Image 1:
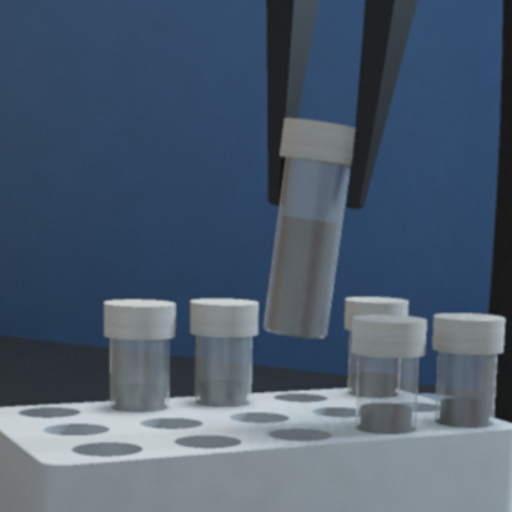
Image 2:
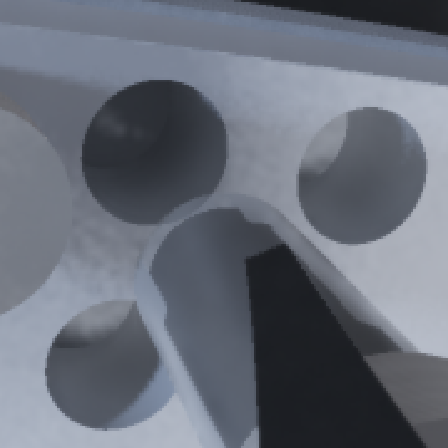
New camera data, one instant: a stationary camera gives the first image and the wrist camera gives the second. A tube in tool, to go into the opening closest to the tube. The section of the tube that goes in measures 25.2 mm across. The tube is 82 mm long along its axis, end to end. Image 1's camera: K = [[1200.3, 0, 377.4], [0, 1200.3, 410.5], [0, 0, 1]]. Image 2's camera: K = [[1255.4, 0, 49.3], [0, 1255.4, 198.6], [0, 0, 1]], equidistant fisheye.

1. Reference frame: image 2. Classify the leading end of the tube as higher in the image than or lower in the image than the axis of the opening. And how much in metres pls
0.0072 m lower
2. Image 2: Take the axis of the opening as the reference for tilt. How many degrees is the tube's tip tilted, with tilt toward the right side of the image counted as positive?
6°
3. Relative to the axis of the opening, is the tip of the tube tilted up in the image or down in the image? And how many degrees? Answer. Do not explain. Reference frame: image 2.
3° down
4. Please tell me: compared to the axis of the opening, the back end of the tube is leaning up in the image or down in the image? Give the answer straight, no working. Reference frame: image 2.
up
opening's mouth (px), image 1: [300, 434]
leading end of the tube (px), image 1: [294, 333]
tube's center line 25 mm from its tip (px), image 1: [303, 271]
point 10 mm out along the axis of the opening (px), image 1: [301, 410]
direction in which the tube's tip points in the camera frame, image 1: [-0.14, 0.98, 0.15]
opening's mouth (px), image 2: [155, 153]
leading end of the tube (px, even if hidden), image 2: [220, 276]
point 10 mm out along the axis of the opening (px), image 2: [172, 170]
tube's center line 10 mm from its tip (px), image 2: [236, 299]
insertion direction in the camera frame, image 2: [-0.19, -0.30, 0.94]
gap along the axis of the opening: 0.0397 m
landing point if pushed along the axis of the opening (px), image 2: [148, 194]
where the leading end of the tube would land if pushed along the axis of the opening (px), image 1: [292, 431]
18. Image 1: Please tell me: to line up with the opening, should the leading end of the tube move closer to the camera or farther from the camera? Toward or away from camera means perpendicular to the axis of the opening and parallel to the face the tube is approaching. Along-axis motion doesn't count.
closer
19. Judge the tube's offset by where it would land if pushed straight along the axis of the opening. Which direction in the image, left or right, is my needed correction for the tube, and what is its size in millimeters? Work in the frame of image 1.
Right, 3.3 mm
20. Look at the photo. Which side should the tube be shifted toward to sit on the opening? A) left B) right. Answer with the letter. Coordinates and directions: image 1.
B
